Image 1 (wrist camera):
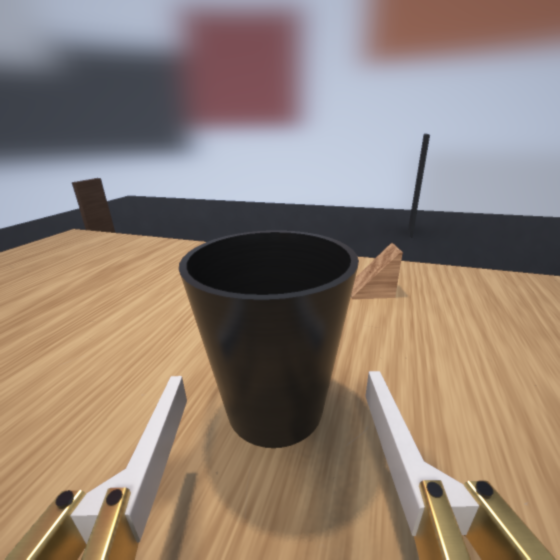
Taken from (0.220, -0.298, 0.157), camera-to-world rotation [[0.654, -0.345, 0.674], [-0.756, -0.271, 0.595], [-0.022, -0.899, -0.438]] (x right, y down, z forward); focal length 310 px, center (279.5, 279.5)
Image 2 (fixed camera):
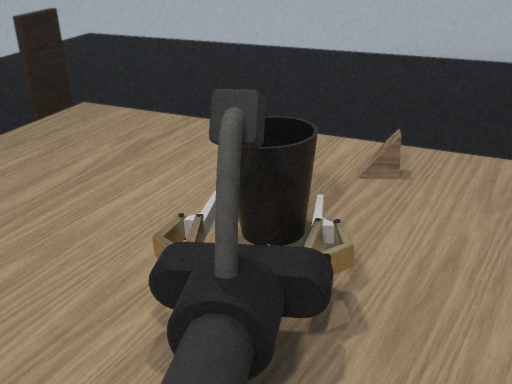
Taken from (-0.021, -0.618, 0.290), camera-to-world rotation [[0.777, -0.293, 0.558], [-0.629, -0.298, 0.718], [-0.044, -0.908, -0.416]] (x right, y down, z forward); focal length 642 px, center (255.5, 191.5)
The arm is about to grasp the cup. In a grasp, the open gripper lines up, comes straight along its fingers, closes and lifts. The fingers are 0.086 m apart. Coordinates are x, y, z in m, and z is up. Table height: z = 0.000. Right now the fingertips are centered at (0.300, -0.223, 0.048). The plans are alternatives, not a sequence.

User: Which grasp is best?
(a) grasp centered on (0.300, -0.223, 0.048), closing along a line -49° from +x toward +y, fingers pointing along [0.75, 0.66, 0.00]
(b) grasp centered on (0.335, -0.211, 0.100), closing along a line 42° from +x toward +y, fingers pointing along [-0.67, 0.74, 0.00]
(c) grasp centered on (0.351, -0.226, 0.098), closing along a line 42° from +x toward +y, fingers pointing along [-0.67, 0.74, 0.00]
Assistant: (b)

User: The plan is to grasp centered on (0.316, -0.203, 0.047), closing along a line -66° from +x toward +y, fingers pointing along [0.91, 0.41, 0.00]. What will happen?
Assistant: It's held firmly, and lifts cleanly.

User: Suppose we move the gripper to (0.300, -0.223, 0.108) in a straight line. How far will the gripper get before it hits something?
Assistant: All the way
